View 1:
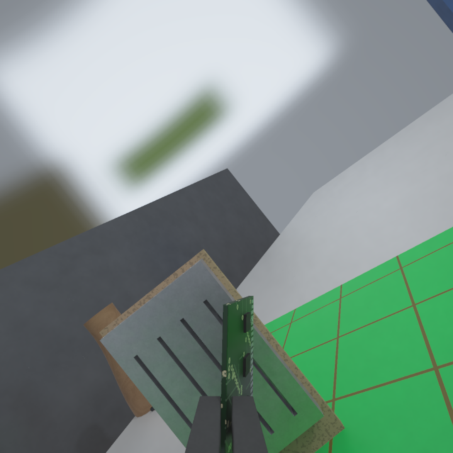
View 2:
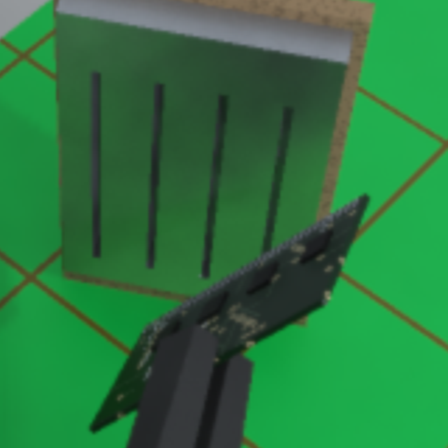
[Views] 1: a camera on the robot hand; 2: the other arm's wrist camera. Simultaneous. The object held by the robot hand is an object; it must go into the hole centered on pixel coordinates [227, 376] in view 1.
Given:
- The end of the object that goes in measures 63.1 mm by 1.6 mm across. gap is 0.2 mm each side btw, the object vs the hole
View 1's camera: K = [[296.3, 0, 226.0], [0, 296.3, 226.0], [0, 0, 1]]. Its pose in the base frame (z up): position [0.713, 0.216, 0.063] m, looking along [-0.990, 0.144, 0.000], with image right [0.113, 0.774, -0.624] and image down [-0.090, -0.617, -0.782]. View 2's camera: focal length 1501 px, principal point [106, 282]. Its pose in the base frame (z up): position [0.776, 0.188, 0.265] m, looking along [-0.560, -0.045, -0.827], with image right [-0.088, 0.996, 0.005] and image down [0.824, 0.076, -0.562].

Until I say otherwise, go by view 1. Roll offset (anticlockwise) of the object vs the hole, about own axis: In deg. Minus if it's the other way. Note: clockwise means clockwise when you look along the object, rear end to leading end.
-38.6
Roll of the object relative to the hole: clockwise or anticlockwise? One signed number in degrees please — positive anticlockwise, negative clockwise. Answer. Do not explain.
-38.6
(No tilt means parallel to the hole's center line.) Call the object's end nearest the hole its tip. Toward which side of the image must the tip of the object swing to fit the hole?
Left
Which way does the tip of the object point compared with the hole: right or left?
Right
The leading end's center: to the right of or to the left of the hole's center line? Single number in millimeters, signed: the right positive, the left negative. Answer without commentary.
+9
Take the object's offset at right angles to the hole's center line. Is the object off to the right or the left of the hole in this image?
The right
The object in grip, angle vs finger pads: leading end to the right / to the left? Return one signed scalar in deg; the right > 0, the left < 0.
+16.7
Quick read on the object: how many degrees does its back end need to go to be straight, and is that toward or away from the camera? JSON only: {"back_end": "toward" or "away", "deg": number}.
{"back_end": "away", "deg": 10.2}
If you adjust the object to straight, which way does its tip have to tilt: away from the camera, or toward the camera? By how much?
Toward the camera, 10.2 degrees
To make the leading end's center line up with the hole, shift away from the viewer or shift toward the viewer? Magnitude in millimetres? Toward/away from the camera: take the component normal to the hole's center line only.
6 mm away
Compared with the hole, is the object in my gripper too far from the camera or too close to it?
It's too close to the camera.
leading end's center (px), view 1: [250, 380]
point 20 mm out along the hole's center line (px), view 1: [227, 403]
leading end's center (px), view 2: [251, 265]
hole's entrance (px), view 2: [213, 194]
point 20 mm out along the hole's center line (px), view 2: [194, 270]
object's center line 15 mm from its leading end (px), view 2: [230, 307]
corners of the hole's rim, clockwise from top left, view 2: [218, 96], [228, 98], [209, 278], [200, 276]
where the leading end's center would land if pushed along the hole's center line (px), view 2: [264, 206]
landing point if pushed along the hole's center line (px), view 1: [247, 361]
